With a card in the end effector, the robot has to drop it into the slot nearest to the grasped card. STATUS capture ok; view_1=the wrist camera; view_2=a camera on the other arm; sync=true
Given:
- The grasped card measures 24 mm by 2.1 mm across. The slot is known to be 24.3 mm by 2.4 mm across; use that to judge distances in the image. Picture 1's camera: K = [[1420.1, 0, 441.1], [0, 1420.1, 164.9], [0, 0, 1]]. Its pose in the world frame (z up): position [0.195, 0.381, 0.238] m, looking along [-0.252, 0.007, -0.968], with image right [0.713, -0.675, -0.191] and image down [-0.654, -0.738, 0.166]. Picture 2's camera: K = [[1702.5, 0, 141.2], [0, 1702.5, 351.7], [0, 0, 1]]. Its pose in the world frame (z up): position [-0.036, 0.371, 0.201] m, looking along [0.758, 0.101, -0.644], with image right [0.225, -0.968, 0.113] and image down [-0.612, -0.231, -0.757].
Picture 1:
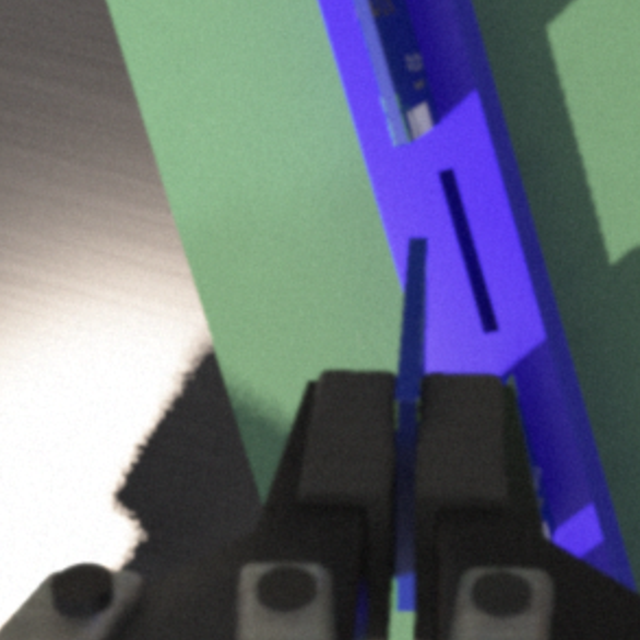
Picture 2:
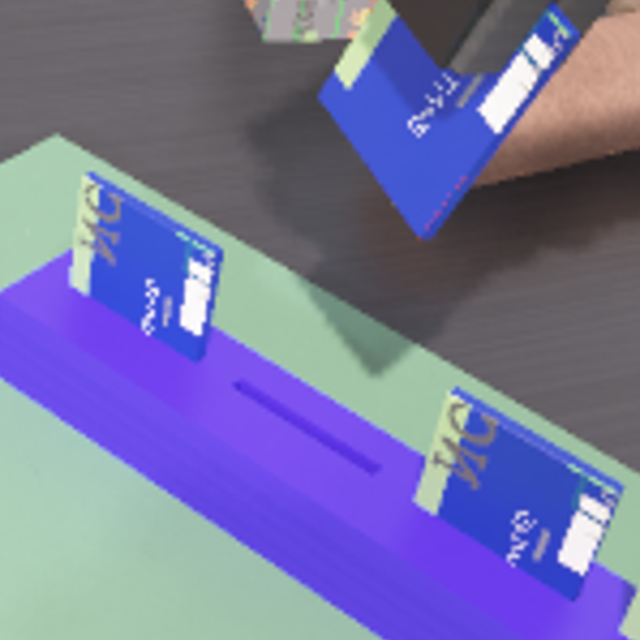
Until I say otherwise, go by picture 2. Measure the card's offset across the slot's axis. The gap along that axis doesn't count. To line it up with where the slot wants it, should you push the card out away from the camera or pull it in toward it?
Pull in

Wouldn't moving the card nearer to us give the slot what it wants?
Yes

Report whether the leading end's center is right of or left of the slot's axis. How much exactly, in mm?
Right, 1 mm

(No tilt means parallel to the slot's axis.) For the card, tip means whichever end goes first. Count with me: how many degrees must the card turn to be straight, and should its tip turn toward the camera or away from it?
3 degrees, toward the camera.

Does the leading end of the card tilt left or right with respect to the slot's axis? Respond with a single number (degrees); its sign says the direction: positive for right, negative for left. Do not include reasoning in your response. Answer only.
-17

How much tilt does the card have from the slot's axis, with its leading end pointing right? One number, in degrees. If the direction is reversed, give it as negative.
-17

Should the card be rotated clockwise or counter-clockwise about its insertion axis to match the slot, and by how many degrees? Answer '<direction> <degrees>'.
counter-clockwise 19

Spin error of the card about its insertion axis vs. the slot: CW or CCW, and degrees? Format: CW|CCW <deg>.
CW 19

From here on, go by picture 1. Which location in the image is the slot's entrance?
[468, 251]

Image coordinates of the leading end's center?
[417, 331]

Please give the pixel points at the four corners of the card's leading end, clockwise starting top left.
[408, 235], [427, 236], [425, 421], [407, 421]

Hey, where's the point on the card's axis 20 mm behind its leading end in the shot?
[410, 434]

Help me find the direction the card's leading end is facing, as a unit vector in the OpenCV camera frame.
[0.02, -0.41, 0.91]

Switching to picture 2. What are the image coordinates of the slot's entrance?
[305, 426]

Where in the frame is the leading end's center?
[373, 166]

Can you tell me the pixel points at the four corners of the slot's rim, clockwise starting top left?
[230, 386], [241, 378], [383, 467], [373, 476]

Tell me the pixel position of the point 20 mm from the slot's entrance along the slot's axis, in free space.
[332, 313]

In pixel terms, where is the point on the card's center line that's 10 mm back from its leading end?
[413, 106]

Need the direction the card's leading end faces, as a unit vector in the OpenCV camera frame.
[-0.38, 0.63, 0.68]

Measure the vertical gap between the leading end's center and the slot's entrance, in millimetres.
42 mm

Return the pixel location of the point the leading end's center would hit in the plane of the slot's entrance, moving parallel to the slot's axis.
[311, 420]

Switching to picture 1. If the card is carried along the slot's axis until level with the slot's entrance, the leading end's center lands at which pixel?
[479, 247]

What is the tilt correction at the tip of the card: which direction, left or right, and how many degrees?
Right, 10°

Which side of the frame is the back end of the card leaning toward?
Right
